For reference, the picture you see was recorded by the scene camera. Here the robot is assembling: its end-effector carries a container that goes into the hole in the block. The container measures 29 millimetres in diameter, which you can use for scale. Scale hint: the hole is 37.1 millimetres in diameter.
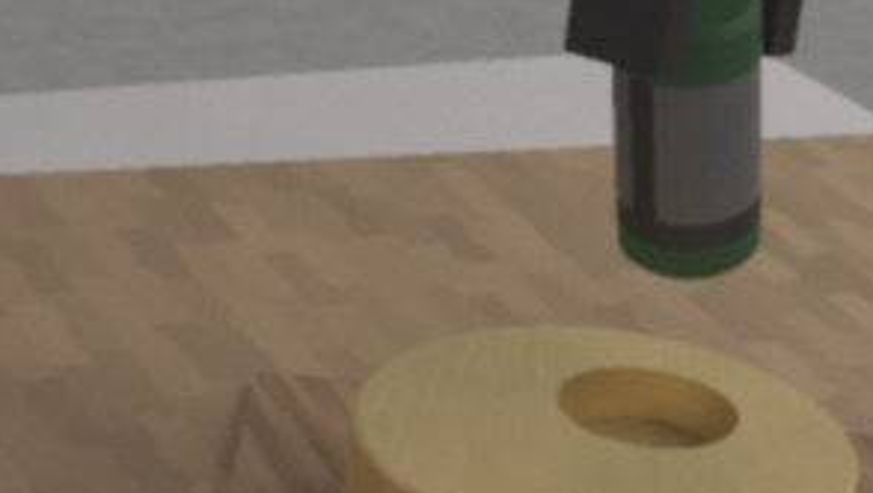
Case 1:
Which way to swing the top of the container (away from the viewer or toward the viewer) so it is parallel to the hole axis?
away
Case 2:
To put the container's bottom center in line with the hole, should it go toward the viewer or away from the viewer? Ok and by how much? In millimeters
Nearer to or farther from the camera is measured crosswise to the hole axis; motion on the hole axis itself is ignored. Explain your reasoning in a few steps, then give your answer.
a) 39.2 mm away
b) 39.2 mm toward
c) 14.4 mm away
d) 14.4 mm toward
Bottom at (689, 243), hole at (648, 407)
Gap along the axis ≈ 30.9 mm
Pushed straight in, it lands at (668, 380)
Its miss has a component of 29.6 px away from the viewer
Scale that way ≈ 2.06 px/mm
Offset = 29.6 / 2.06 = 14.4 mm
Answer: d
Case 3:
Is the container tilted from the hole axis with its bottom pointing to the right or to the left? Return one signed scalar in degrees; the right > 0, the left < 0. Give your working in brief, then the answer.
Bottom at (689, 243)
30 mm back along its center line: (687, 120)
If it were straight, that would be at (711, 106)
The difference has a component of 21.3 px to the left
At about 5.1 px/mm, that's 21.3 / 5.1 = 4.2 mm
Its top leans asin(4.2 / 30) = 8° that way, so its bottom points to the right
Answer: +8
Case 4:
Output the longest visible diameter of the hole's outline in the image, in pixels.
184
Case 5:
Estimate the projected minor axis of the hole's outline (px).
78
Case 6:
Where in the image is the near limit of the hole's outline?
(641, 446)
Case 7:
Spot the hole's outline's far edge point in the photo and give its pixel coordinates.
(654, 369)
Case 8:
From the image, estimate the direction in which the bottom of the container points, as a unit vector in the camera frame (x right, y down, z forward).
[-0.07, 0.79, 0.60]
